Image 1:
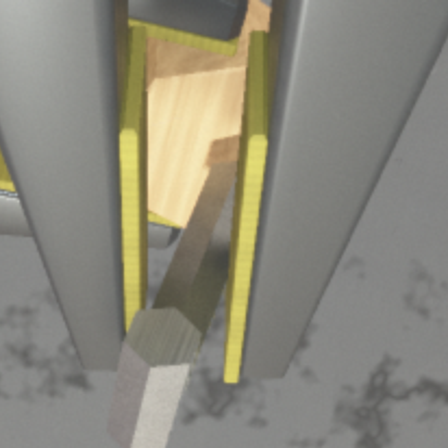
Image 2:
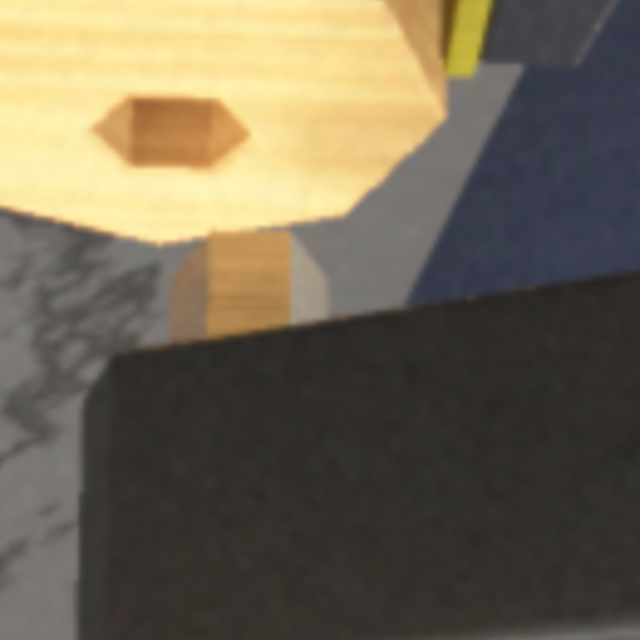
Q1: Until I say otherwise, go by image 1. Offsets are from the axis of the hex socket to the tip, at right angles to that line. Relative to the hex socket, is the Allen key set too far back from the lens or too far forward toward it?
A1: Too far forward toward the lens, 5.0 mm.

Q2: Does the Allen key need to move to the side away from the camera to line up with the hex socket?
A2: Yes

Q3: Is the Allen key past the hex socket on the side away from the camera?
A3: No

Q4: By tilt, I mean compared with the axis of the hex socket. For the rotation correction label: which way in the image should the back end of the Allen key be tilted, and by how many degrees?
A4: Right, 16°

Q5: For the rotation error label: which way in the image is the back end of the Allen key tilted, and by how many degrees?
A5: Left, 16°

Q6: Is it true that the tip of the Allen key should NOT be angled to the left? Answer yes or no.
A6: no

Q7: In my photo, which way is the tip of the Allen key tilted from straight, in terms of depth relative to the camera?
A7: Away from the camera

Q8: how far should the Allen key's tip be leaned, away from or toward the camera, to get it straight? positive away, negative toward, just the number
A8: -3°

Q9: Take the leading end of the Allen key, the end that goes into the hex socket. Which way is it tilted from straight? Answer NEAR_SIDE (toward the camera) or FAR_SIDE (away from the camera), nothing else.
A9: FAR_SIDE
